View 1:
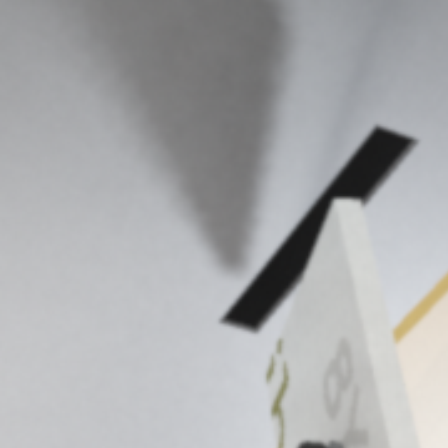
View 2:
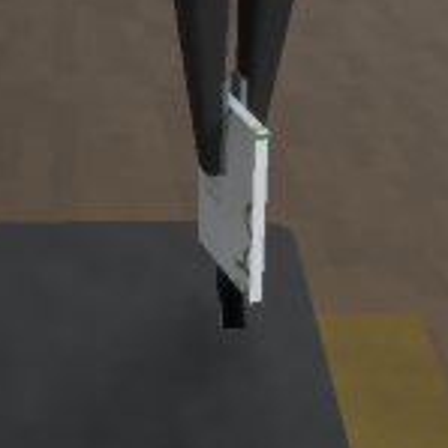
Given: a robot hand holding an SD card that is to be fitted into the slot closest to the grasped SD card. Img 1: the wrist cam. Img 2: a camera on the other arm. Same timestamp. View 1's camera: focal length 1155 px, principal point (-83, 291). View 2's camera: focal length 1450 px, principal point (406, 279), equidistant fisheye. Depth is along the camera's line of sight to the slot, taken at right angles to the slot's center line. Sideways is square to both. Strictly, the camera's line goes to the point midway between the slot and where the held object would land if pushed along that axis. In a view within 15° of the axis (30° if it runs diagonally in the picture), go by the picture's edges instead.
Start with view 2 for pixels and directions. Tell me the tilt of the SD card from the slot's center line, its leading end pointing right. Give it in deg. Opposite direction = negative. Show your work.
Leading end at (228, 269)
30 mm back along its center line: (233, 113)
If it were straight, that would be at (233, 107)
The difference has a component of 0.4 px right
At about 6.0 px/mm, that's 0.4 / 6.0 = 0.1 mm
Its back end leans asin(0.1 / 30) = 0° that way
Final answer: 0
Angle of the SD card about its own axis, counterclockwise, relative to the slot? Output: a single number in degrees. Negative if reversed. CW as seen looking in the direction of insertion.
19
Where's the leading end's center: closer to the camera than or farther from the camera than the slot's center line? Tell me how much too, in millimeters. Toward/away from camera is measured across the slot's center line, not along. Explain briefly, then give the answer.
View 2: leading end at (228, 269), slot at (230, 294)
View 1: leading end at (308, 292), slot at (311, 238)
Let g be the gap along the axis, d the offset away from view 2's camera, and s the offset to the right in view 2
s ≈ -0.4 mm
In view 2 it looks 4.5 mm out along the axis: 0.9 g + 0.44 d = 4.5
In view 1 it looks 4.6 mm out along the axis: 0.69 g - 0.47 d + 0.55 s = 4.6
Solving: g = 5.8 mm, d = -1.7 mm
Final answer: Closer, 1.7 mm
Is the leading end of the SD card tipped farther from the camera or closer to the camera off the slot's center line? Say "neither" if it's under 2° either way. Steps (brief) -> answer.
Leading end at (228, 269)
30 mm back along its center line: (233, 113)
If it were straight, that would be at (233, 107)
The difference has a component of 5.2 px closer to the camera
At about 1.91 px/mm, that's 5.2 / 1.91 = 2.7 mm
Its back end leans asin(2.7 / 30) = 5° that way, so its leading end points farther from the camera
Final answer: Farther
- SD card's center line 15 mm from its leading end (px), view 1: (334, 428)
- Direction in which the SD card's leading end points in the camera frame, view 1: [0.08, -0.75, 0.65]
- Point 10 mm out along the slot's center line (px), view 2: (231, 243)
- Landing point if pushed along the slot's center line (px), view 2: (227, 299)
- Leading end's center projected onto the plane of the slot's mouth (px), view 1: (296, 248)
